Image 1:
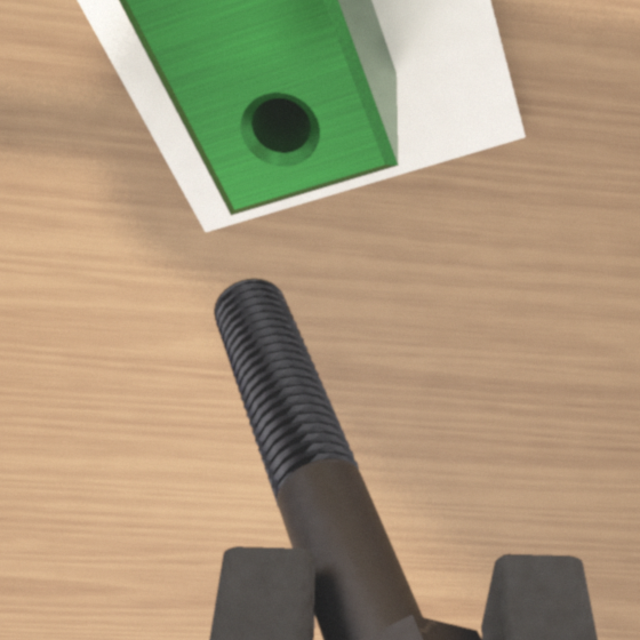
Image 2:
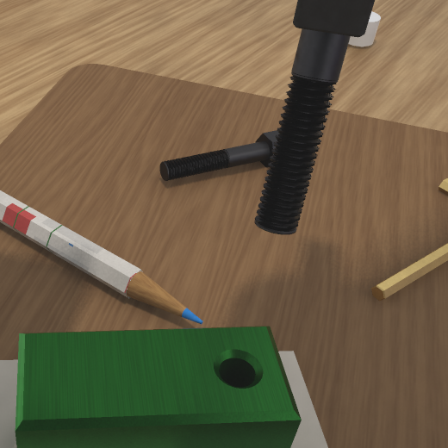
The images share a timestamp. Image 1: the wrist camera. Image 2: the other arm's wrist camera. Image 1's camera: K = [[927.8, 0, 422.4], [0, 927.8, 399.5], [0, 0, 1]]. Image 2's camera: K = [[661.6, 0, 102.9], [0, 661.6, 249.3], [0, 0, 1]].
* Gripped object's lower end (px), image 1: (249, 306)
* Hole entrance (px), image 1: (280, 130)
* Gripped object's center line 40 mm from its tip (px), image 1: (365, 607)
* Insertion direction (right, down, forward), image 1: [-0.03, -0.67, 0.74]
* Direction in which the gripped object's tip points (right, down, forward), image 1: [-0.35, -0.66, 0.67]
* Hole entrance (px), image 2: (238, 368)
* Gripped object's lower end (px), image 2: (274, 227)
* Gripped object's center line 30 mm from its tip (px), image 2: (318, 60)
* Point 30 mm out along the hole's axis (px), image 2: (263, 271)
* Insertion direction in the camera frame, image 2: [-0.03, 0.75, 0.66]
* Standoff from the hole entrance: 41.1 mm
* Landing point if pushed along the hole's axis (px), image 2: (238, 367)
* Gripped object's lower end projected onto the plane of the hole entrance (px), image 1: (281, 130)
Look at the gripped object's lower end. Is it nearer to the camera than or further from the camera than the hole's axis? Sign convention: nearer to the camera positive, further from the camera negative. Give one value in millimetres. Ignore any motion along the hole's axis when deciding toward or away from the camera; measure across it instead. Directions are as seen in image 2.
-0.1
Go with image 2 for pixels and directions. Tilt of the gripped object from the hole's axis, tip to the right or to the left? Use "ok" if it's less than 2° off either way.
ok
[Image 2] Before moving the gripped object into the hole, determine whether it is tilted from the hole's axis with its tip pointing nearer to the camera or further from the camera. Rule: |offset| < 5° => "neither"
Nearer
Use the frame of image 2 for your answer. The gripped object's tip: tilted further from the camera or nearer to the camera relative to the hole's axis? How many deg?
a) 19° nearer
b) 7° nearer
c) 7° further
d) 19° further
a
